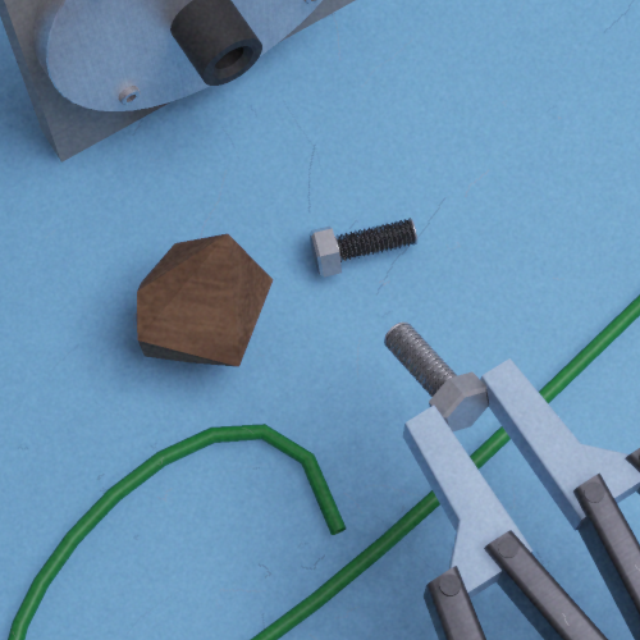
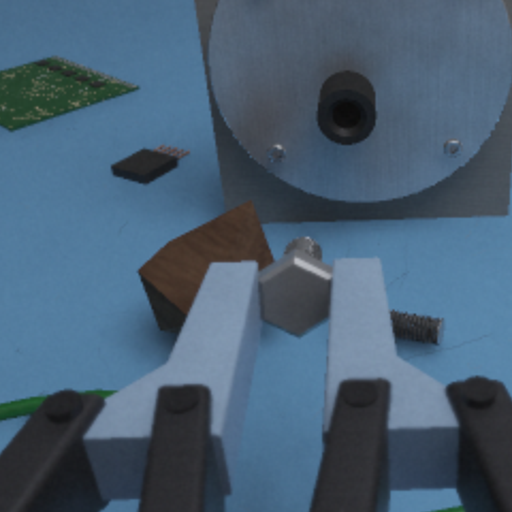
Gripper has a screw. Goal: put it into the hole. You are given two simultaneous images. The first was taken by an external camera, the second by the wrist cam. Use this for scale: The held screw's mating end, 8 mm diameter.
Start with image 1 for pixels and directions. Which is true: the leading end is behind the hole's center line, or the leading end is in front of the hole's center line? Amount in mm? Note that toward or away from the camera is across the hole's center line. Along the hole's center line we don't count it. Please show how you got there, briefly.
Image 1: leading end at (396,333), hole at (232,62)
Image 2: leading end at (303,255), hole at (346,117)
Let g be the gap along the axis, d the offset away from image 1's camera, and s the offset to the right in image 1
s ≈ -4.9 mm
In image 1 it looks 74.2 mm out along the axis: 0.89 g + 0.45 d = 74.2
In image 2 it looks 28.0 mm out along the axis: 0.38 g + 0.87 d - 0.3 s = 28.0
Solving: g = 87.2 mm, d = -7.6 mm
=> 7.6 mm in front
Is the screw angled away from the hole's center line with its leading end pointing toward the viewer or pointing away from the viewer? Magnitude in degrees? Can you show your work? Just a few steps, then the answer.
If it were straight, the screw would be seen about 74° from end-on
It's seen about 58° from end-on
Its back end leans 74 - 58 = 16° toward the viewer, so its leading end points away from the viewer
=> 16° away
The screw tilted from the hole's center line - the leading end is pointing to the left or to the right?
left
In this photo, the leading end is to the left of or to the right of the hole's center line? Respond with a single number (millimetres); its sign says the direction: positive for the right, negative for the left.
-4.9
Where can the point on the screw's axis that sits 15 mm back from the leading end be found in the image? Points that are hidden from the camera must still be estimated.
(433,374)
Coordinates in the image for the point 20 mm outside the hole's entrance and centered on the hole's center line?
(273,120)
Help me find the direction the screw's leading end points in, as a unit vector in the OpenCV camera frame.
[-0.55, -0.60, 0.59]
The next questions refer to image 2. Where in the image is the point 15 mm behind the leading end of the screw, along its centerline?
(300,276)
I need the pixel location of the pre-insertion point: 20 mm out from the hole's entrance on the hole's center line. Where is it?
(344,145)
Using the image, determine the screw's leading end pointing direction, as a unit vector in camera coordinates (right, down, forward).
[-0.06, -0.23, 0.97]
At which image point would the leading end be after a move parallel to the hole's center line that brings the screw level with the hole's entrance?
(323,97)
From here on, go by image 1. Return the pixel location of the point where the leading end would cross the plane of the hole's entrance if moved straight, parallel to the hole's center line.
(209,61)
